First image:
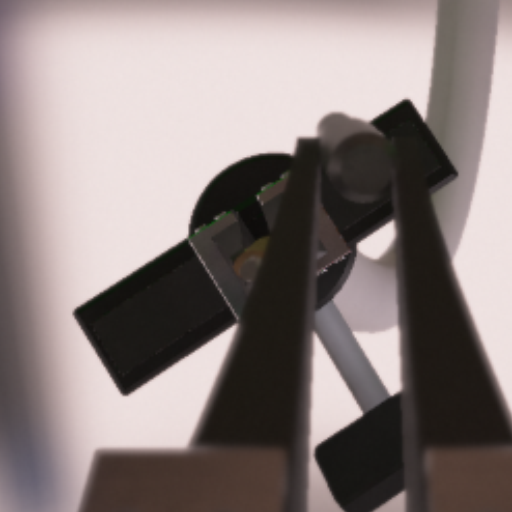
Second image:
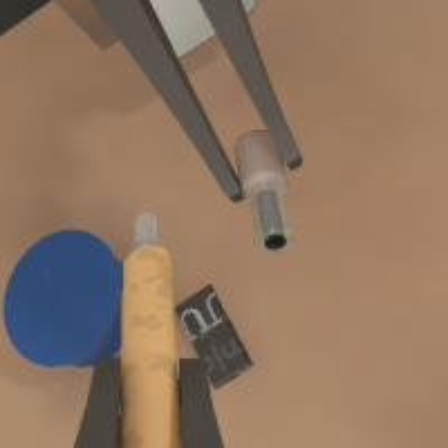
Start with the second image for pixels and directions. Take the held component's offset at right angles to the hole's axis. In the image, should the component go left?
No

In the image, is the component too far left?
Yes

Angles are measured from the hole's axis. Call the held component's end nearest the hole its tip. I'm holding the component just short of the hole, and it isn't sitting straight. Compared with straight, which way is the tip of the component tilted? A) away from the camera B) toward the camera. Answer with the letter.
A

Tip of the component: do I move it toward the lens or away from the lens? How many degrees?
Toward the lens, 16°

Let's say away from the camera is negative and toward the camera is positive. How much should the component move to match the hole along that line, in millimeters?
-22 mm

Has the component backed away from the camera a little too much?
No

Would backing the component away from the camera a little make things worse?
No
